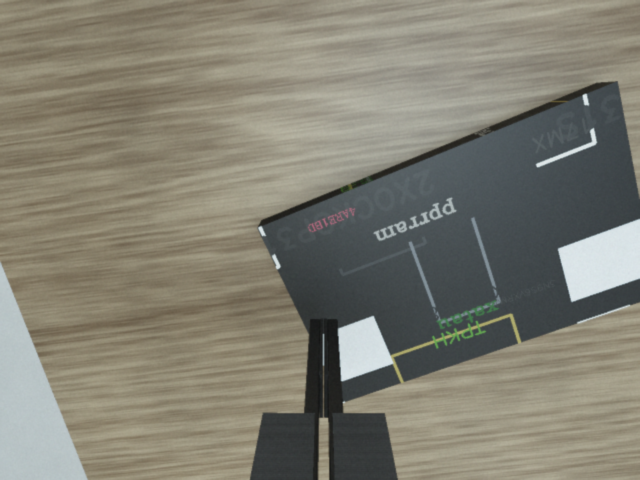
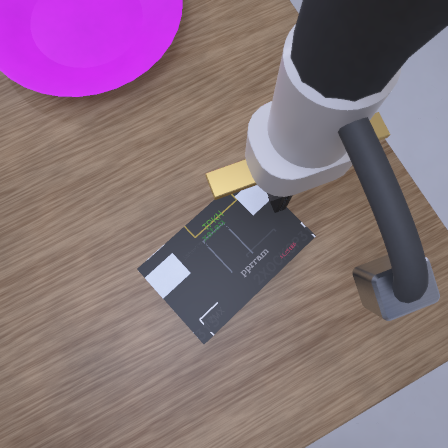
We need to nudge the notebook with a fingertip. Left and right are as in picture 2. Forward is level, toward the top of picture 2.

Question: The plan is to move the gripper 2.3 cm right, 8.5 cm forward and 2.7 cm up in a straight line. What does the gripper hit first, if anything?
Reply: Nothing
